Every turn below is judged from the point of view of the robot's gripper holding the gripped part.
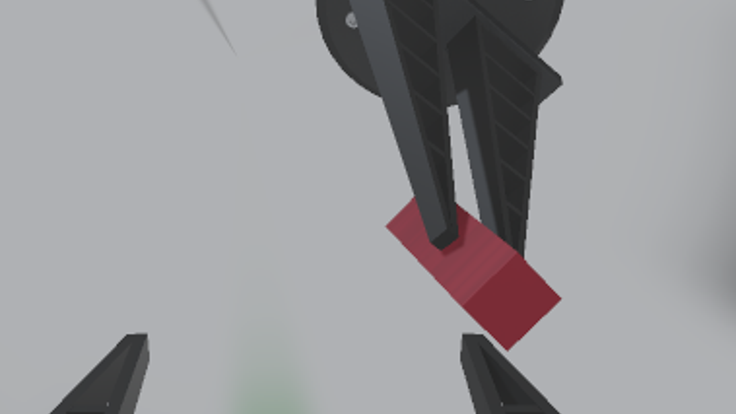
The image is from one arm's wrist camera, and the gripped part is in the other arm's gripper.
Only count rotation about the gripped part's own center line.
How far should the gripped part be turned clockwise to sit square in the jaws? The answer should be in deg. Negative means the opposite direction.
8.4
